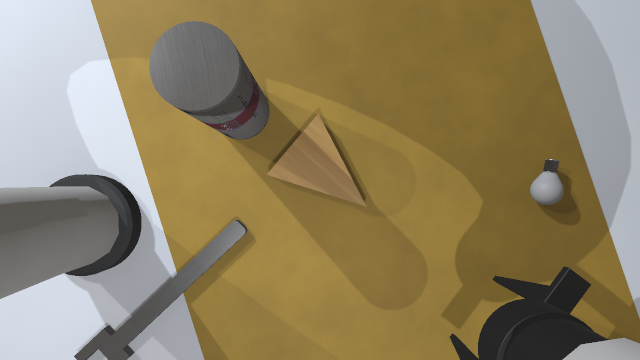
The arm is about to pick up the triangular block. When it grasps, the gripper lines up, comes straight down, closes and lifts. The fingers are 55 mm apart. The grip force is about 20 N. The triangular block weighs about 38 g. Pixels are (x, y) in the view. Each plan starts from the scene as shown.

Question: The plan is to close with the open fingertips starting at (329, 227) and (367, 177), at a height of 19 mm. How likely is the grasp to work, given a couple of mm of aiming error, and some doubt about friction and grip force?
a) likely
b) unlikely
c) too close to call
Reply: c

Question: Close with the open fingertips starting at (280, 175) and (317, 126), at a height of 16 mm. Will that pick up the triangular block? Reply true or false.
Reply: false
